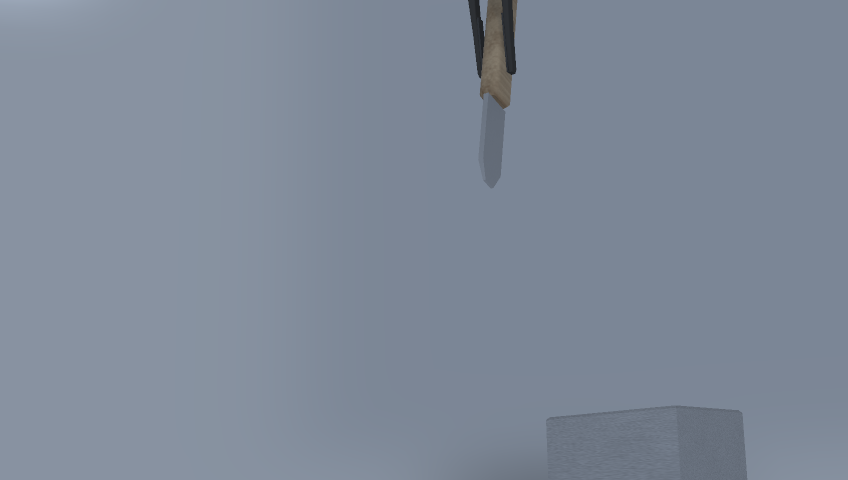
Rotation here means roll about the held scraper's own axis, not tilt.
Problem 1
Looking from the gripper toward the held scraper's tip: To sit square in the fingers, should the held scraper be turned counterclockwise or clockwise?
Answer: Counterclockwise
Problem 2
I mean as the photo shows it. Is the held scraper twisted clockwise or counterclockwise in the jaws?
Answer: Counterclockwise
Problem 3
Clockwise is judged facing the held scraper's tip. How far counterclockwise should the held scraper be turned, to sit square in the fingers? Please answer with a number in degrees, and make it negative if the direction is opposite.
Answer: -9
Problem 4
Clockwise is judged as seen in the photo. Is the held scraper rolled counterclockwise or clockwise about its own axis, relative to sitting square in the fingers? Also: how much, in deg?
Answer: Counterclockwise, 9 deg
